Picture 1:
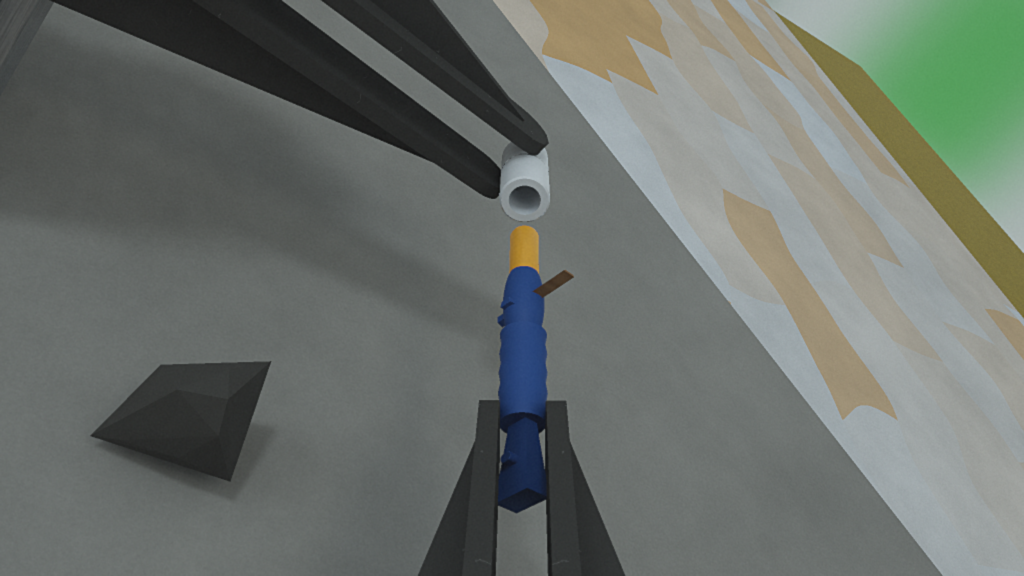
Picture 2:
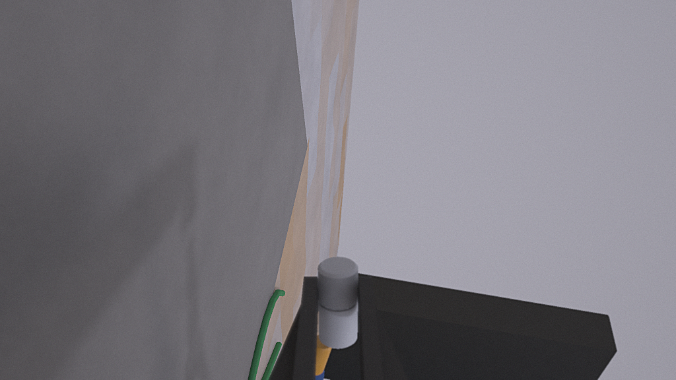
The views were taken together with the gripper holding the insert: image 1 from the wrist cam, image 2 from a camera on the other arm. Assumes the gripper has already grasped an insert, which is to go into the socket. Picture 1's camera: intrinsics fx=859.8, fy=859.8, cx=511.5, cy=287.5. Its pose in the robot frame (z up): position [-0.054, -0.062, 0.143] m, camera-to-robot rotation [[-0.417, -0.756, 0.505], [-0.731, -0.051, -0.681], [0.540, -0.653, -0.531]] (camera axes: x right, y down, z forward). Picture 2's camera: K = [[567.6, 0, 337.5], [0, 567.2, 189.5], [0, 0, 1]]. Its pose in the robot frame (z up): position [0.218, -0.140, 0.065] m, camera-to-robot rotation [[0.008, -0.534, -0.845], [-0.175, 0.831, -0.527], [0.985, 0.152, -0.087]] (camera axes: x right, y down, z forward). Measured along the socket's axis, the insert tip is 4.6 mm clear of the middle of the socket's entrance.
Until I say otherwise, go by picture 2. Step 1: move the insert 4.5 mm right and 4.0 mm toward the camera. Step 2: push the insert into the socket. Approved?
Not yet. Swing the insert's rear end 14° right and 12° toward the camera, pivoting on its tip. Then make that move, and guide it straight in.

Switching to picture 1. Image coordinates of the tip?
(524, 234)

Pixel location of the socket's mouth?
(524, 200)

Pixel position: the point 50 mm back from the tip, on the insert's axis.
(522, 432)

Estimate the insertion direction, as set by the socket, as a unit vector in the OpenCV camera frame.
[0.01, -0.52, 0.85]

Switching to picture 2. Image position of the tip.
(322, 341)

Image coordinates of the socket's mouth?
(337, 337)

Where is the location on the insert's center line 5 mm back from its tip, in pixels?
(319, 352)

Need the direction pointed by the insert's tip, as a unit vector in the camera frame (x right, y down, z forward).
[0.24, -0.80, -0.55]

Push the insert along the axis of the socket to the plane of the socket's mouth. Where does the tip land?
(322, 328)

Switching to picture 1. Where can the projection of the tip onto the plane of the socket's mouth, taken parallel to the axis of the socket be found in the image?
(524, 224)
